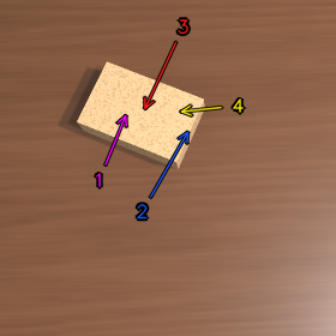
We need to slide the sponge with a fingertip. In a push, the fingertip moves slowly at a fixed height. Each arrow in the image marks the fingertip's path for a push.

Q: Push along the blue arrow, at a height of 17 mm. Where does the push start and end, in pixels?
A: From (150, 197) to (187, 132)

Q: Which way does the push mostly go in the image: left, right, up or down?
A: up

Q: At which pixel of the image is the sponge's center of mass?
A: (142, 115)

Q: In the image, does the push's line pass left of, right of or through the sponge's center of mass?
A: Right of it

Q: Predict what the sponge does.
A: It slides, and turns counterclockwise by about 35° (seen from above).
